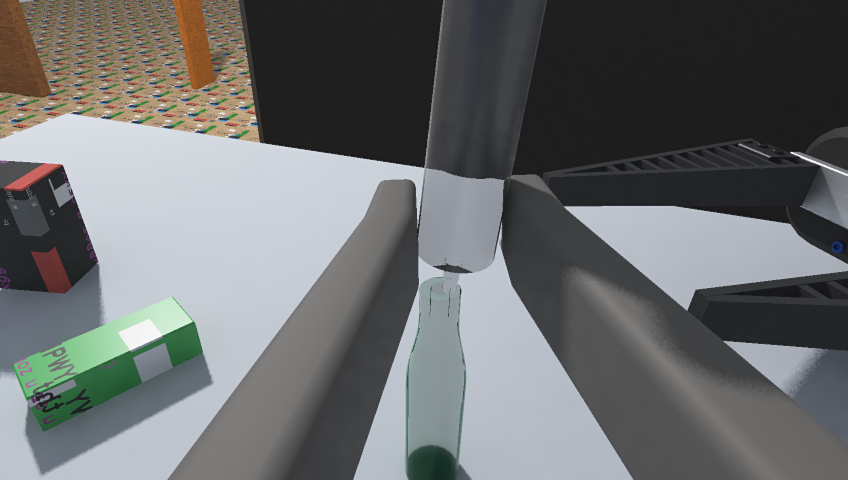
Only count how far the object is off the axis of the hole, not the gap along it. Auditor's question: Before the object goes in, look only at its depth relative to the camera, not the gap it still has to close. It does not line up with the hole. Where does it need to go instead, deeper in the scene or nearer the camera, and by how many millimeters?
Deeper in the scene, 3.7 mm

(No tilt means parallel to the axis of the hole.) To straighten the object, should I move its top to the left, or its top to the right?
Top to the left

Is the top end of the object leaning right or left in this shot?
Right.

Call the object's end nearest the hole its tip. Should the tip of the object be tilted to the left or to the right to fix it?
The tip should be tilted to the right.

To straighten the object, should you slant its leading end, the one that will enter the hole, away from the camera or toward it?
away

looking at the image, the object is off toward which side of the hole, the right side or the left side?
the right side

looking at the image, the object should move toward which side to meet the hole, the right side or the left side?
the left side
